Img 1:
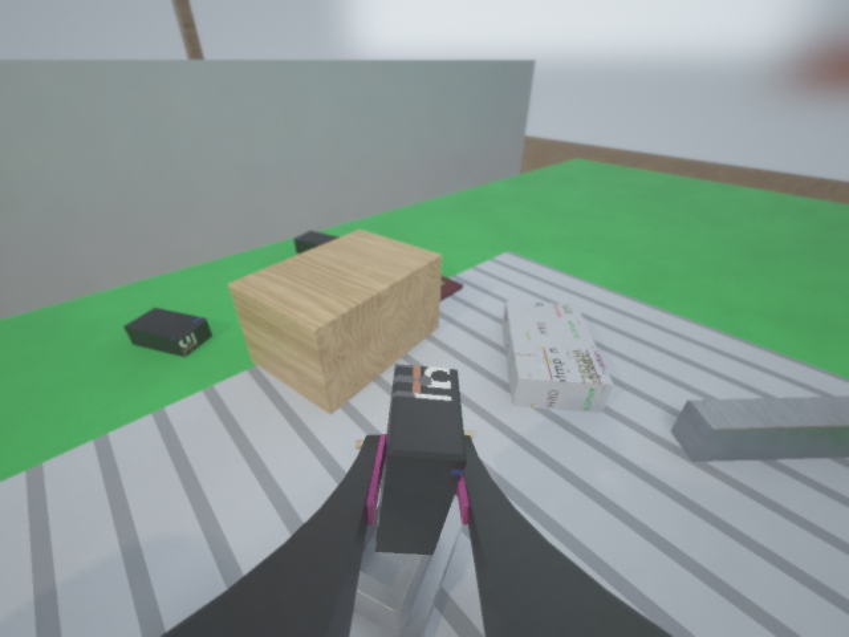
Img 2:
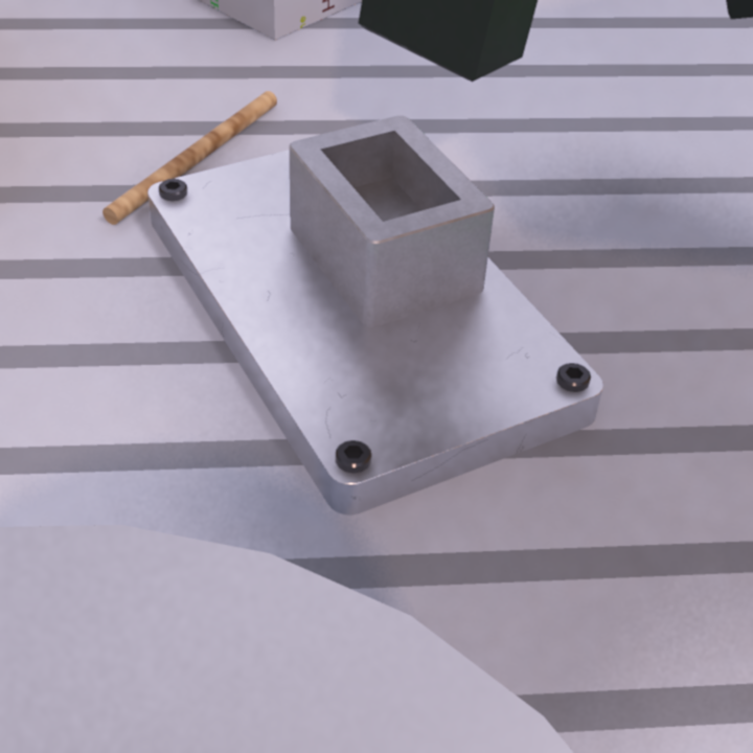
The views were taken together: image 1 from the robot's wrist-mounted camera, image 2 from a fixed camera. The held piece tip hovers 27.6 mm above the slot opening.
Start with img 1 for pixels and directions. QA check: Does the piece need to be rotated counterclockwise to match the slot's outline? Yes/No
No
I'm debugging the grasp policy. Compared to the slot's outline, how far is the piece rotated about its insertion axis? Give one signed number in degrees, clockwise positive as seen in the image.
-24.6°
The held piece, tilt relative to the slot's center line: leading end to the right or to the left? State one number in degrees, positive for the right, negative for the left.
-6.7
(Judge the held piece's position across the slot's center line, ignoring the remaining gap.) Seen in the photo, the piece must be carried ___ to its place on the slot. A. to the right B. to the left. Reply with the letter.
B
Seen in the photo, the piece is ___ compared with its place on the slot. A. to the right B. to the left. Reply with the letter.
A
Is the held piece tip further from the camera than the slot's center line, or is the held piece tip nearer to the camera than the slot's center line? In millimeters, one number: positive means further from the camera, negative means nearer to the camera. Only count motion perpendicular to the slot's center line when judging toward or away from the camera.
-6
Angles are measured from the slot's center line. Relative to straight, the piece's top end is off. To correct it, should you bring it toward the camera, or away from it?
away
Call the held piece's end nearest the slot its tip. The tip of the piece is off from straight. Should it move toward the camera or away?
toward
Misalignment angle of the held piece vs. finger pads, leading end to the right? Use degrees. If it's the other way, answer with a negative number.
-7.3
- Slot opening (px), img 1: [387, 536]
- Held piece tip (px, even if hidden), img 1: [405, 508]
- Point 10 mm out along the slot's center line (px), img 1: [386, 522]
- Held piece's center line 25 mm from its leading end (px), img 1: [414, 464]
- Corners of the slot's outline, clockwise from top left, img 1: [384, 494], [424, 512], [390, 587], [345, 563]
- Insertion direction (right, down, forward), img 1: [0.00, 0.83, 0.56]
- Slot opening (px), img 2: [389, 173]
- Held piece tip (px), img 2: [439, 44]
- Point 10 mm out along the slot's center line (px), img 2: [391, 131]
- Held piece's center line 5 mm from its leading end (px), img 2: [444, 20]
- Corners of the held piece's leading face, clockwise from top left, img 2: [363, 28], [409, 10], [514, 61], [472, 82]
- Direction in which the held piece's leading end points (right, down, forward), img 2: [-0.17, 0.75, 0.64]
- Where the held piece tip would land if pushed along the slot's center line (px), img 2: [429, 167]
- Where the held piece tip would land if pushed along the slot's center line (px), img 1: [406, 550]
